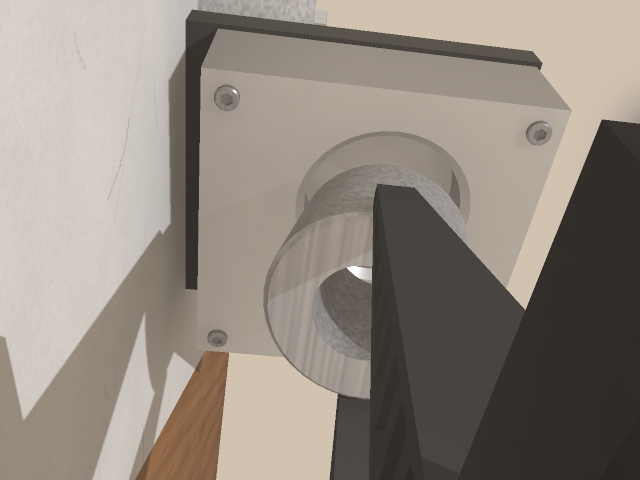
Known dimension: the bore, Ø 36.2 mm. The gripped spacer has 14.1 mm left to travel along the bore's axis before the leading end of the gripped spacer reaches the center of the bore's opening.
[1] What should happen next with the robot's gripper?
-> Swing the gripped spacer's back end 8° right and 14° farther from the camera, pivoting on its leading end. Move the gripped spacer 1.4 mm right. Then push it straight in.
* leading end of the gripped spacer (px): [381, 246]
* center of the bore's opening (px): [382, 211]
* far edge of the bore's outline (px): [391, 272]
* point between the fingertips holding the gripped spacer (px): [373, 290]
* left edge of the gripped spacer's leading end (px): [299, 253]
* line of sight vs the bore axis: 33°
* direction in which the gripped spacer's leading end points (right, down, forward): [0.18, -0.37, 0.91]
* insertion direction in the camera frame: [0.00, -0.57, 0.82]
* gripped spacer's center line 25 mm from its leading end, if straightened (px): [392, 327]
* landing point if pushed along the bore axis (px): [376, 210]
